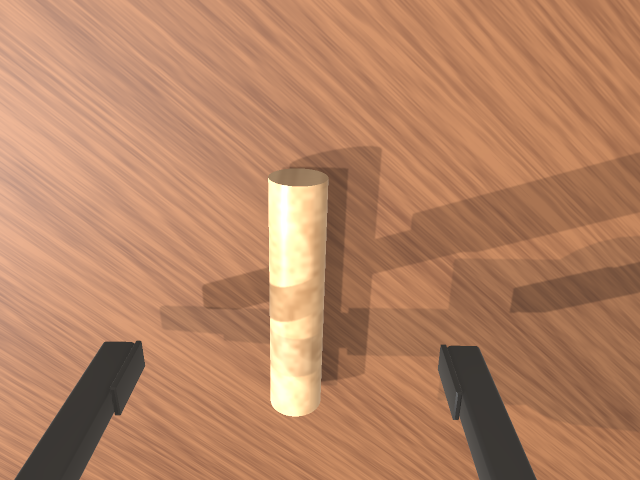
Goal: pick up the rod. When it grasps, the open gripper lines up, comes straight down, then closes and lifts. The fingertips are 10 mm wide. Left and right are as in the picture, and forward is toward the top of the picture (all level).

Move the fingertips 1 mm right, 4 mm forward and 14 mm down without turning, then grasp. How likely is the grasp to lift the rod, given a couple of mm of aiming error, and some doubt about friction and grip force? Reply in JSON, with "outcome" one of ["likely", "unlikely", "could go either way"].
{"outcome": "likely"}

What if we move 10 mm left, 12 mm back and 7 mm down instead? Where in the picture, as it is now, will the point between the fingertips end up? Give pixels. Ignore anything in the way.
[263, 370]

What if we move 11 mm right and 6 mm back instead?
[326, 370]
